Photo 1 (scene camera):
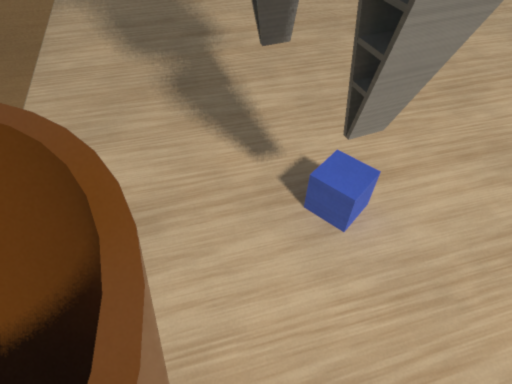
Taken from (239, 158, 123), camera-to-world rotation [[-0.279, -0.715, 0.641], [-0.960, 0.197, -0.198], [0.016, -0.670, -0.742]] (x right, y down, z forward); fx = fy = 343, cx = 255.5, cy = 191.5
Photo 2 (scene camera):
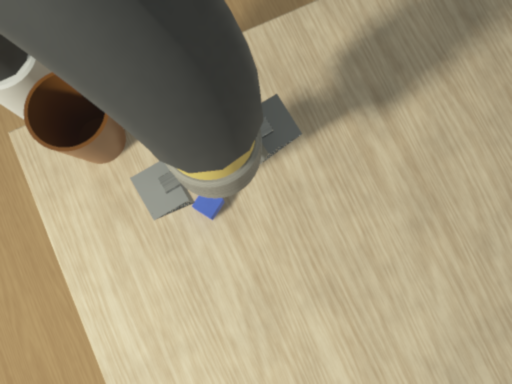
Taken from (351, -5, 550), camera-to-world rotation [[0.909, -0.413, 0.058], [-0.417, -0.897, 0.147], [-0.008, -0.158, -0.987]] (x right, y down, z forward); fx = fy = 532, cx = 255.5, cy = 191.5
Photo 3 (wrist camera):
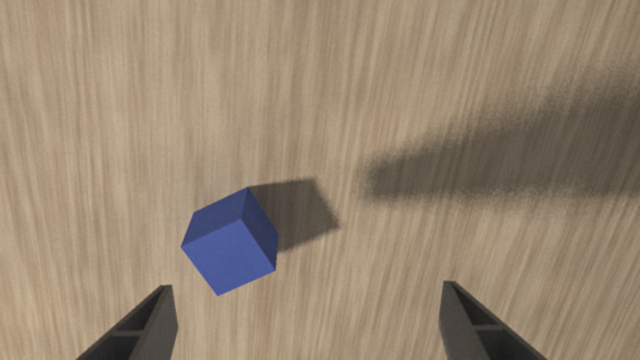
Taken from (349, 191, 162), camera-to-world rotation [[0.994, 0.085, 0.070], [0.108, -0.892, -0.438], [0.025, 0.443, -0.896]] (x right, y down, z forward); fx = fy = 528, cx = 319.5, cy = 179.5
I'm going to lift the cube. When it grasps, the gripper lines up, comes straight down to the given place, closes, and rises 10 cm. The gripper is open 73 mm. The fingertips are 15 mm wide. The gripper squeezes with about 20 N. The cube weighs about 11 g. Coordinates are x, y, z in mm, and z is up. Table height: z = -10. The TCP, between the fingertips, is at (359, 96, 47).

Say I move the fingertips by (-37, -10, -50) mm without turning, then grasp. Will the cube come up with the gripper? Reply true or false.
true

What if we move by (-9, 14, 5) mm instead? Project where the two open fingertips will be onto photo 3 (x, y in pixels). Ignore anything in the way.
(134, 273) and (422, 269)

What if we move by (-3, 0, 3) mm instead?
(161, 313) and (432, 309)
